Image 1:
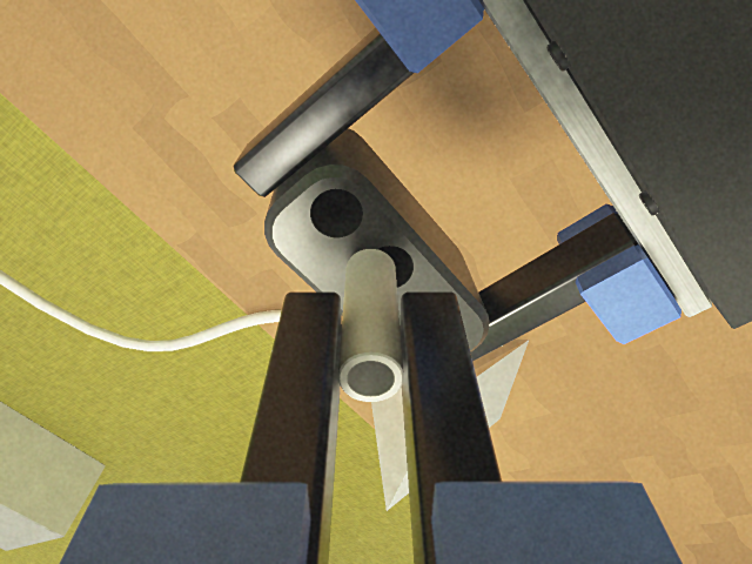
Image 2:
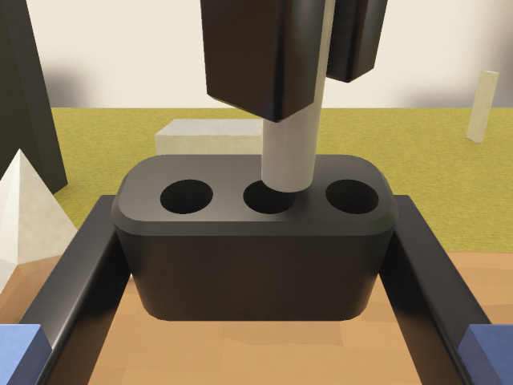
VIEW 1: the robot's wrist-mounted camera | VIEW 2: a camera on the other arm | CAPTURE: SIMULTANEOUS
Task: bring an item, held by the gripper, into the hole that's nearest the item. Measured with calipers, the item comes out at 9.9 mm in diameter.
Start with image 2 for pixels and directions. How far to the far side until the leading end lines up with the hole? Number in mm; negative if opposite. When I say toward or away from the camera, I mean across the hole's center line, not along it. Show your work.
Image 2: leading end at [286, 176], hole at [269, 195]
Image 1: leading end at [370, 270], hole at [389, 268]
Let g be the gap along the axis, d the offset away from image 2's camera, and s the offset to the right in image 2
s ≈ 3.2 mm
In image 2 it looks 3.8 mm out along the axis: 0.75 g + 0.66 d - 0.02 s = 3.8
In image 1 it looks -3.7 mm across the axis (right is positive): -0.89 d - 0.45 s = -3.7
Solving: g = 2.9 mm, d = 2.5 mm
So: -2.5

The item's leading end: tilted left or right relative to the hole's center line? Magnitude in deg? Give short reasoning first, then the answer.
Leading end at [286, 176]
10 mm back along its center line: [290, 130]
If it were straight, that would be at [290, 132]
The difference has a component of 0.3 px right
At about 5.67 px/mm, that's 0.3 / 5.67 = 0.1 mm
Its tail end leans asin(0.1 / 10) = 1° that way, so its leading end points left
So: 1° left

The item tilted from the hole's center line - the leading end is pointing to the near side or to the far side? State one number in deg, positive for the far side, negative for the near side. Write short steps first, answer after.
If it were straight, the item would be seen about 52° from end-on
It's seen about 55° from end-on
Its tail end leans 55 - 52 = 3° to the far side, so its leading end points to the near side
So: -3
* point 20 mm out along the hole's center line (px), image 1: [398, 323]
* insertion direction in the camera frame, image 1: [-0.05, -0.50, 0.86]
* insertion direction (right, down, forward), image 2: [0.00, 0.76, 0.65]
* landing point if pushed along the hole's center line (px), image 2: [286, 188]
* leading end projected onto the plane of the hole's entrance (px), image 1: [370, 263]
